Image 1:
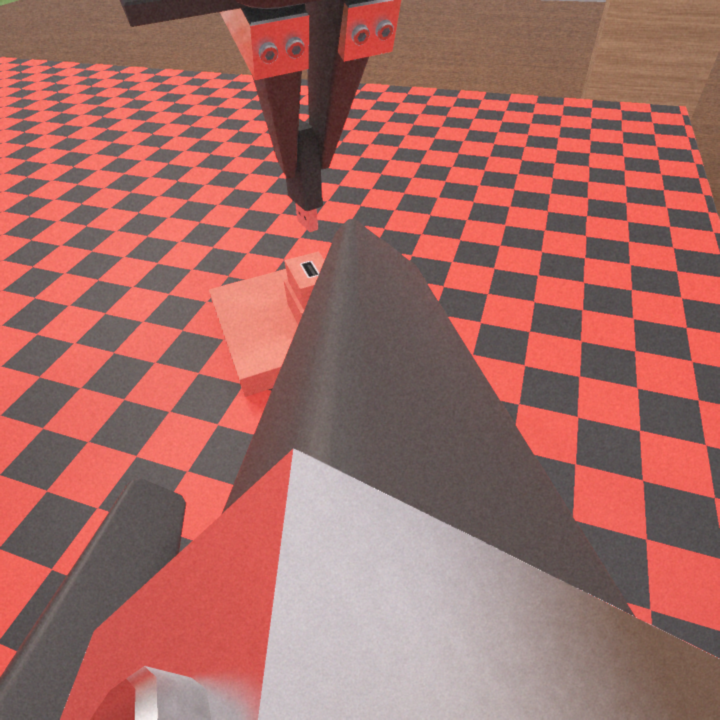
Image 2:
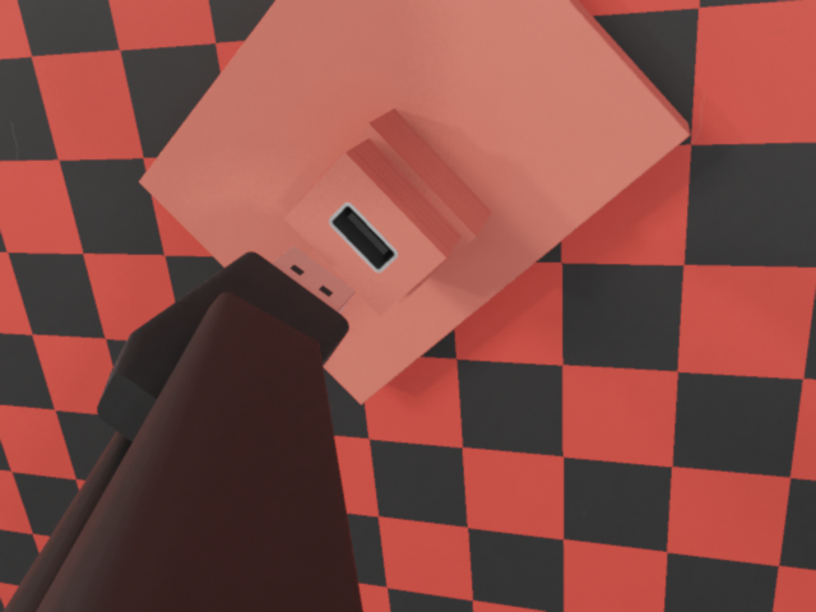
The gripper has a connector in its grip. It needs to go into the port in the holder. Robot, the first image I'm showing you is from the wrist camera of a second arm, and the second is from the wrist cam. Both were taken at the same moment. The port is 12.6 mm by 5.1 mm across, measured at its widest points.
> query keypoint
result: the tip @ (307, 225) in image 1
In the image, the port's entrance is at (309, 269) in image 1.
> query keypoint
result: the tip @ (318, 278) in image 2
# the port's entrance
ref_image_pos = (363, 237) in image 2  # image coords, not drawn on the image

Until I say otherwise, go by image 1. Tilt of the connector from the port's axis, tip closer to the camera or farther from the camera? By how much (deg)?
0°
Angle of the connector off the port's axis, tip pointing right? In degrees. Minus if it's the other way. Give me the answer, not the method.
-1
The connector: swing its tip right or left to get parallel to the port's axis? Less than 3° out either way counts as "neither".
neither
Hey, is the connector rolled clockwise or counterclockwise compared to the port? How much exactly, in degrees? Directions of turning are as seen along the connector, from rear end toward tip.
11° counterclockwise
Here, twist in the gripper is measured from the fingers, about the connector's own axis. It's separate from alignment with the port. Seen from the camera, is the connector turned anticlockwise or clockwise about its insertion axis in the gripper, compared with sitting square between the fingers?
Anticlockwise
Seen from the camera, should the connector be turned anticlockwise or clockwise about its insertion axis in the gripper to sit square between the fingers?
Clockwise
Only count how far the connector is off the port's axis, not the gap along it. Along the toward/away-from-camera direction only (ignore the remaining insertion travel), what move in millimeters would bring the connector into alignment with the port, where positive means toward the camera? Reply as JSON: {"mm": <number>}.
{"mm": 1}
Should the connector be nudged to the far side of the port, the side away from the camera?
No
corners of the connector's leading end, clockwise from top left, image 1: (297, 221), (305, 218), (318, 229), (309, 232)
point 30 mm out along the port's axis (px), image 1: (302, 214)
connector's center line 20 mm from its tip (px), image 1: (303, 184)
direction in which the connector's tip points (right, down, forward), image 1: [0.01, 0.71, 0.71]
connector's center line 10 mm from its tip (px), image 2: (293, 302)
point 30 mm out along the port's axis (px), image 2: (296, 300)
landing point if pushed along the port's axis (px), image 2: (368, 231)
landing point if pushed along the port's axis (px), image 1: (313, 268)
